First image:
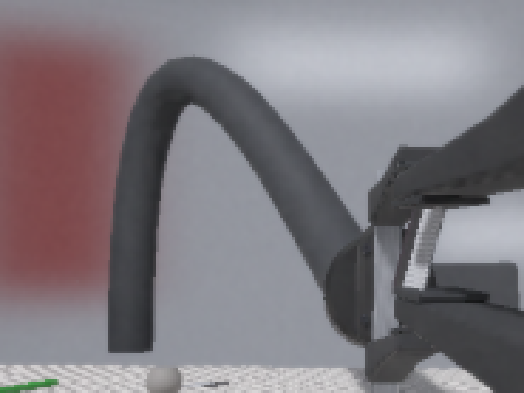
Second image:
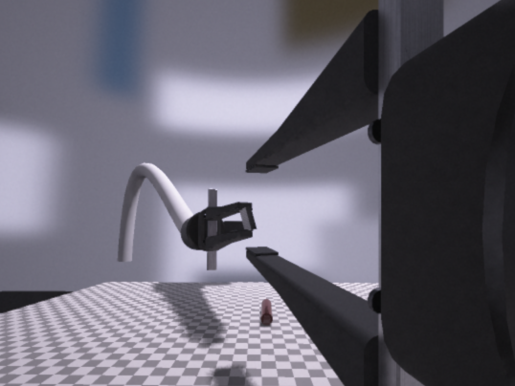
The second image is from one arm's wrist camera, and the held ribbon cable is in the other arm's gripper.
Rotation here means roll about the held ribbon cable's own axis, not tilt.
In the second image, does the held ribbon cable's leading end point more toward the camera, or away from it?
toward
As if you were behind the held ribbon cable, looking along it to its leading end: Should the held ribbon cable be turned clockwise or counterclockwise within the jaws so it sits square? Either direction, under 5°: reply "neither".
counterclockwise
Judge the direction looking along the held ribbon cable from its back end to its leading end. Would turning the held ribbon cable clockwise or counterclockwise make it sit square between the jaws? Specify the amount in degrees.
counterclockwise, 16°
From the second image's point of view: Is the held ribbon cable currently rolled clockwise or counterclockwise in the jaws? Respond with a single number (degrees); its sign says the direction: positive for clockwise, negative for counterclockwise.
-16
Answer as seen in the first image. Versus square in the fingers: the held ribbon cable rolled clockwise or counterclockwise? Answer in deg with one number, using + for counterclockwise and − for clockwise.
-16
